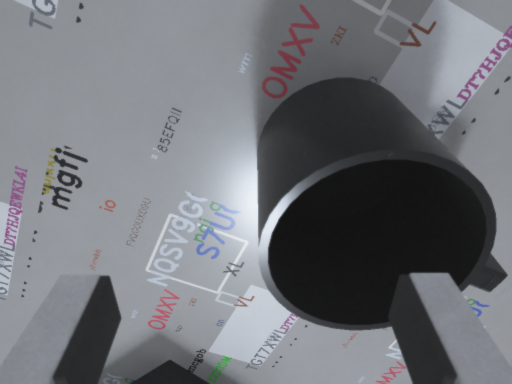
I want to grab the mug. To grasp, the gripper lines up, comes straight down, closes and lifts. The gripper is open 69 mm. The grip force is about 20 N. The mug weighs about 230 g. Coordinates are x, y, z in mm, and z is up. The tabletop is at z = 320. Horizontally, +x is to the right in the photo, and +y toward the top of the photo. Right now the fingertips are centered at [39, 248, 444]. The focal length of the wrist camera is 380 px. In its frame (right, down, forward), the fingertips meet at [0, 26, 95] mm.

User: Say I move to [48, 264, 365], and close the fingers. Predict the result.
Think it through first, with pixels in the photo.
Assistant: Open fingertips: [191, 117] and [362, 117]
Their height above the table: 45 mm
Way in: a finger hits the mug at [395, 159].
Answer: A finger hits the mug on the way in.

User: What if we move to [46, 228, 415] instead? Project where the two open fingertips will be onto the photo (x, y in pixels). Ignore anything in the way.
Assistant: [175, 271] and [376, 271]
